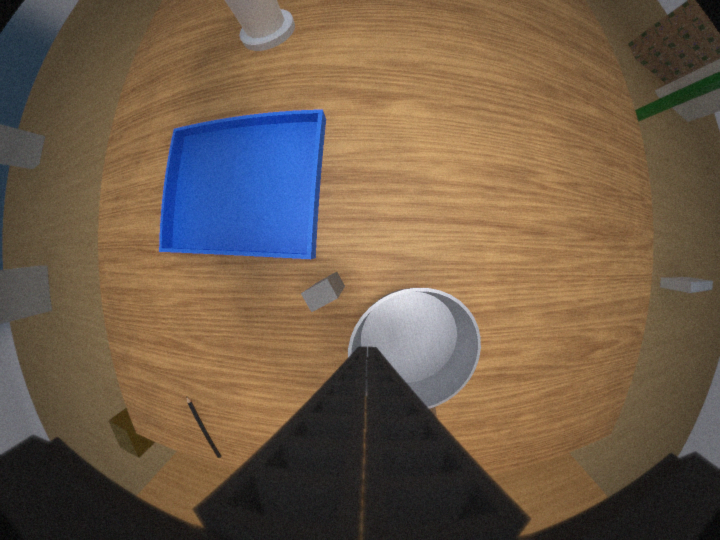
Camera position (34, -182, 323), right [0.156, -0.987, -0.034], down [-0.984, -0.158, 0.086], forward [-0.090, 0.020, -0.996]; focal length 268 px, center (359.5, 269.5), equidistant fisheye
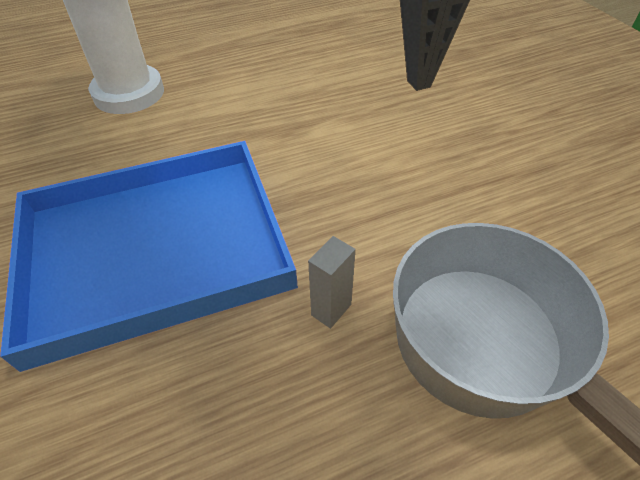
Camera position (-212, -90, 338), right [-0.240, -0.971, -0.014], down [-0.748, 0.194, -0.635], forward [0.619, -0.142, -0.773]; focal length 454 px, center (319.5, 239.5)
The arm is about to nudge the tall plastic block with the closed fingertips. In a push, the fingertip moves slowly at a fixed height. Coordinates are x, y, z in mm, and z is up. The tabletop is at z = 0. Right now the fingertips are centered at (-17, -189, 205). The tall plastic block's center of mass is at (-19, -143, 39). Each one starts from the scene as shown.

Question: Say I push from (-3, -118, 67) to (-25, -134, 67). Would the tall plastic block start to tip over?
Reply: Yes

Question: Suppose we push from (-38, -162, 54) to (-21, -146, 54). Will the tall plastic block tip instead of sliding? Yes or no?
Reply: Yes

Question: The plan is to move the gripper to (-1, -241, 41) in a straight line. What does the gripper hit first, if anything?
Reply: The pan

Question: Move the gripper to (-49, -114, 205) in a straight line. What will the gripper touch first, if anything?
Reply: Nothing

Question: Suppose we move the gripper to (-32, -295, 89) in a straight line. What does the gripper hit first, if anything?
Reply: Nothing

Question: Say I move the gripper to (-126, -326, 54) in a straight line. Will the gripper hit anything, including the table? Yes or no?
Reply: No
